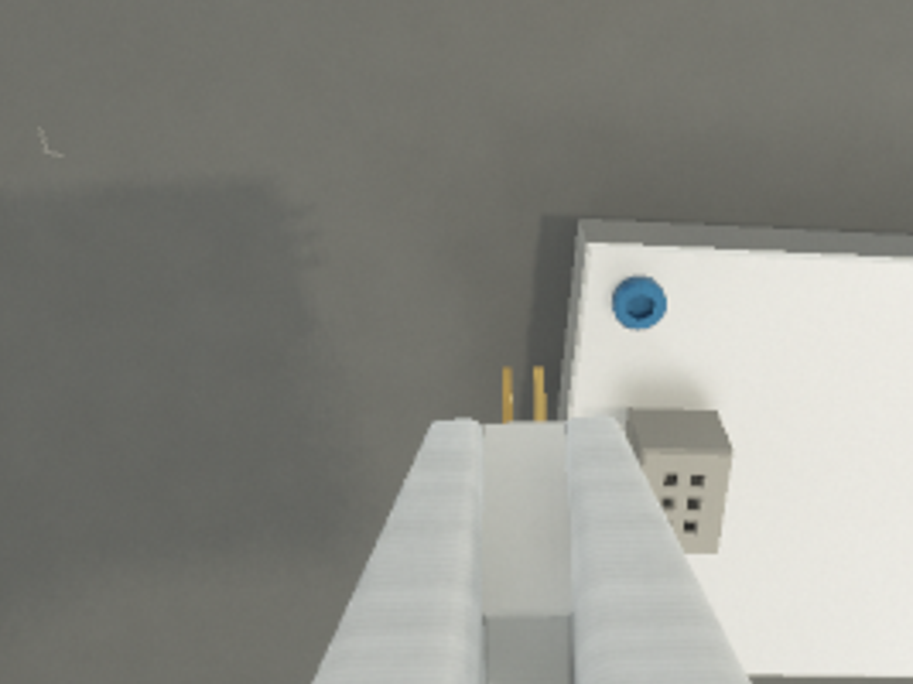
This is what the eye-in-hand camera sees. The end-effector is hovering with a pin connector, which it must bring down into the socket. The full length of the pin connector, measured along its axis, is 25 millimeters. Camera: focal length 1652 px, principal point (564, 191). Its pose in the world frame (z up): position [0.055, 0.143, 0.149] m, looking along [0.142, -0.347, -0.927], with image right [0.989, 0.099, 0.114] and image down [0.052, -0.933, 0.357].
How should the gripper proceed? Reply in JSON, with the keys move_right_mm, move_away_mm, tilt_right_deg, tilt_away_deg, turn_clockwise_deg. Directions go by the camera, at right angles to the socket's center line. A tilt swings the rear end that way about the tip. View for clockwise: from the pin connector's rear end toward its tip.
{"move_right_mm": 10.7, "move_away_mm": 24.5, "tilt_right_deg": 8, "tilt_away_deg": -15, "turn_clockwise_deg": 7}
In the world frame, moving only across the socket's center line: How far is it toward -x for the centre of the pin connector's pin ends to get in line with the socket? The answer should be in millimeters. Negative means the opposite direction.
-18.3
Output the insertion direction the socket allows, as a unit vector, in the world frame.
[0.00, 0.00, -1.00]
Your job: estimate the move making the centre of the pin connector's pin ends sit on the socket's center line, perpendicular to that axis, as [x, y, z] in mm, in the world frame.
[18.3, -19.5, 0.0]
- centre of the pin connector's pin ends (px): (523, 394)
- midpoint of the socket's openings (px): (680, 504)
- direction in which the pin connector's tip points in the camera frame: [-0.03, -0.60, 0.80]
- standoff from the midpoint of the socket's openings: 15.9 mm
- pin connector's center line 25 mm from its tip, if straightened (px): (557, 571)
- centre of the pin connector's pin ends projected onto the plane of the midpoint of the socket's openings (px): (507, 310)
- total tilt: 17°
